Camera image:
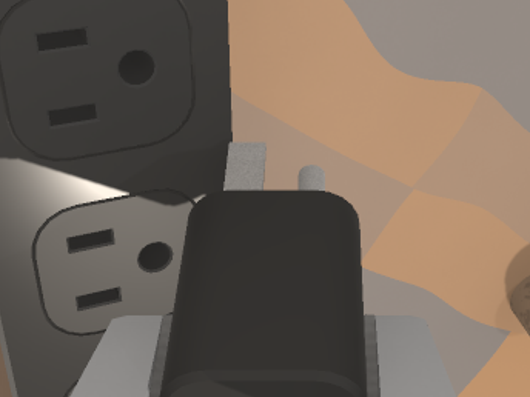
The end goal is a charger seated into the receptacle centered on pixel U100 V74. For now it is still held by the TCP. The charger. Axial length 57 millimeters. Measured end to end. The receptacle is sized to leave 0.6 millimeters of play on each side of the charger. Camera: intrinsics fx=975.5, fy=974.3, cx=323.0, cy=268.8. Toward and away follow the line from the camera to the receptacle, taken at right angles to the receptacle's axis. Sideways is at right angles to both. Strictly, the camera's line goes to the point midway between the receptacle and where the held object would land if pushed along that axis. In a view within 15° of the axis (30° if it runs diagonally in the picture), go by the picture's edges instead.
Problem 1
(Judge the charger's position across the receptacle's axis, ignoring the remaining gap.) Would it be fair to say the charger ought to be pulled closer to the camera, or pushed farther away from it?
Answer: pulled
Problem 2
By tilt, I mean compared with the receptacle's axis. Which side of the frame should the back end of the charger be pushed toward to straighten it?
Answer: Right
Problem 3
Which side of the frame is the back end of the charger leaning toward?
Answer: Left
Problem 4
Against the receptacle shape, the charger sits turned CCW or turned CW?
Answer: CCW
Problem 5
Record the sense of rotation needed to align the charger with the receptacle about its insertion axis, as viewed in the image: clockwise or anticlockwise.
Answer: clockwise
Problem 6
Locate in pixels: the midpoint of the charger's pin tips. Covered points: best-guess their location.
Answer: [278, 173]
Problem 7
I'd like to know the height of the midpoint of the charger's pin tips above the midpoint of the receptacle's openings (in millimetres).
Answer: 4.0 mm
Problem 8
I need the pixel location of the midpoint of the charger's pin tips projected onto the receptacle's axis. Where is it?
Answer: [107, 84]
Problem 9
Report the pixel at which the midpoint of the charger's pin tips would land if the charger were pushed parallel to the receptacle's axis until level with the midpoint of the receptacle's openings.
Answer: [270, 163]
